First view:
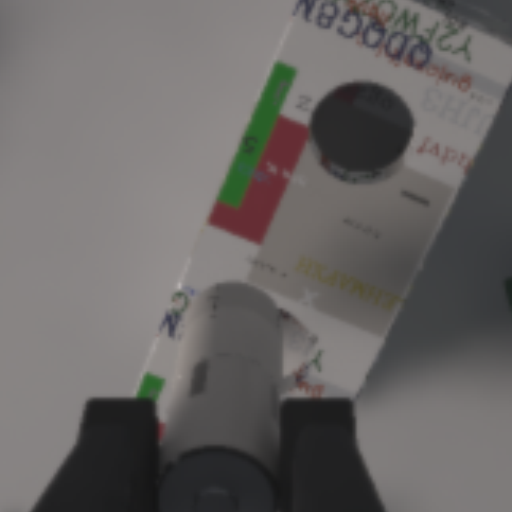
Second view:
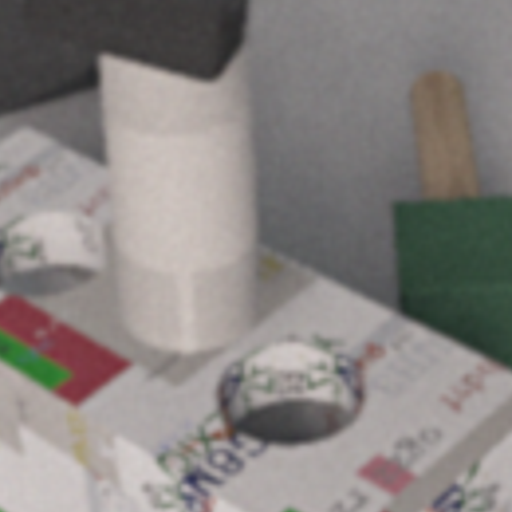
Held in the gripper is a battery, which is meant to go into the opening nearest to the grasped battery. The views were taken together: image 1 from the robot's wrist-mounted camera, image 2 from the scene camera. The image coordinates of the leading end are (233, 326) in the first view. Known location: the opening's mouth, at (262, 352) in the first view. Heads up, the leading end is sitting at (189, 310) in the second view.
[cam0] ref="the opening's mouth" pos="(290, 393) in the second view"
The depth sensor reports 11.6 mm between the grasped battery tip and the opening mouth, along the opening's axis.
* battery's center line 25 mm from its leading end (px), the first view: (226, 402)
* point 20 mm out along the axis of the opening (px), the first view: (251, 405)
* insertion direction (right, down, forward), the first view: [0.06, -0.48, 0.87]
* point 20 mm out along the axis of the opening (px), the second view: (274, 238)
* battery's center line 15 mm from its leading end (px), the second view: (182, 186)
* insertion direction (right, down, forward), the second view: [0.15, 0.86, 0.49]
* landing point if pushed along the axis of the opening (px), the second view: (201, 397)
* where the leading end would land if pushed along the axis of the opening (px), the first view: (241, 299)
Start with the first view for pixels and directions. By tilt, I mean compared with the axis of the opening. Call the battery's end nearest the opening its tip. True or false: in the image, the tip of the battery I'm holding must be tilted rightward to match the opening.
True
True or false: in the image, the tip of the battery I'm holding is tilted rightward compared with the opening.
False
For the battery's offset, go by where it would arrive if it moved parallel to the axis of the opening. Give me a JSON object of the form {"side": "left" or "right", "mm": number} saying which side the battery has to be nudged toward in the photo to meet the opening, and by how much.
{"side": "right", "mm": 5.1}
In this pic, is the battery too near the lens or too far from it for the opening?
Too near
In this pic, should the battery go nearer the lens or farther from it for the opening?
Farther
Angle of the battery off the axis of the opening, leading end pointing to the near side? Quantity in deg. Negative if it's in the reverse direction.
1
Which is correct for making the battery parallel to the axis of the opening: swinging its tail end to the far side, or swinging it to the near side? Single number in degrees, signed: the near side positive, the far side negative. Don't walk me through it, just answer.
1
